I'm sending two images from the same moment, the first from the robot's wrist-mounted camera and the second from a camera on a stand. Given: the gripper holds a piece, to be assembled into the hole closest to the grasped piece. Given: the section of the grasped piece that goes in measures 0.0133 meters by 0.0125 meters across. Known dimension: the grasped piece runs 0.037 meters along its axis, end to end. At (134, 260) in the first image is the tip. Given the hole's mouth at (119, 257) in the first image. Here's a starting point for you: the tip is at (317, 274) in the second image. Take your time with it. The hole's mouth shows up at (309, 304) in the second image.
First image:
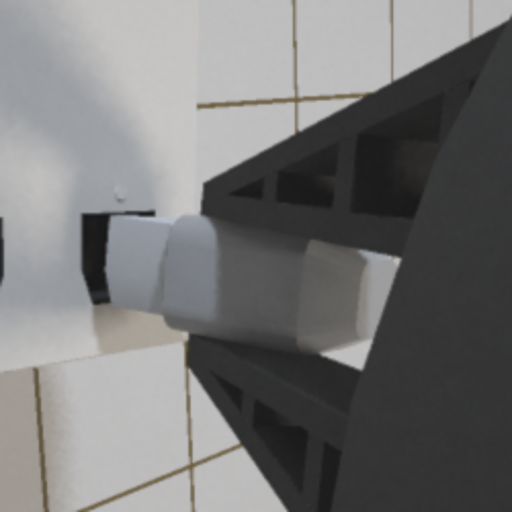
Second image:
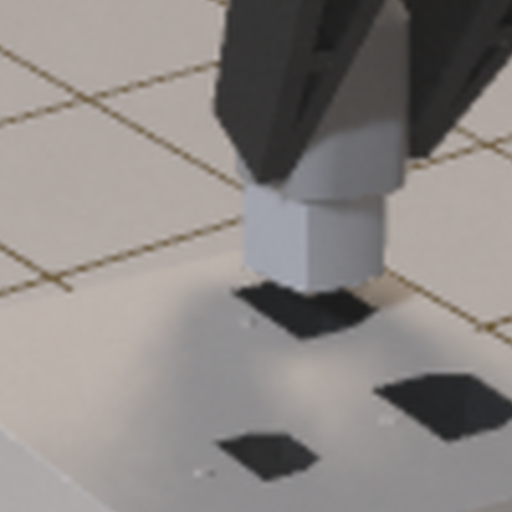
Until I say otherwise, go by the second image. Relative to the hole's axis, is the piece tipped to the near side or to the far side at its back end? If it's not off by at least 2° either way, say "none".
Far side
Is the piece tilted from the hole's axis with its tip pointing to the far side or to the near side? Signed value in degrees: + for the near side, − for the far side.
10
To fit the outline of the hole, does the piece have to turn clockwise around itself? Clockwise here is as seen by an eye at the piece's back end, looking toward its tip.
No
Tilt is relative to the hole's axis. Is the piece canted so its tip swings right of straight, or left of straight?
Right
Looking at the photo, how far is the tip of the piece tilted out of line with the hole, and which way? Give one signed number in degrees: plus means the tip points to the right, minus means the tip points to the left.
5°
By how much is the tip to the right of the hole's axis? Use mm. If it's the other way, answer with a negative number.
0.6
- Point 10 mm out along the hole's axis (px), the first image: (166, 264)
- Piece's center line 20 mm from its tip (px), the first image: (256, 279)
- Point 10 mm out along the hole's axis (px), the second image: (318, 228)
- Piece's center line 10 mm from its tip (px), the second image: (319, 191)
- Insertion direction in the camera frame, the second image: [-0.10, 0.87, 0.48]
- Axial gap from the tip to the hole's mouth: 4.4 mm
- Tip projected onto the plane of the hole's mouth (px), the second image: (313, 308)
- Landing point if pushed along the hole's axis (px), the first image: (114, 257)
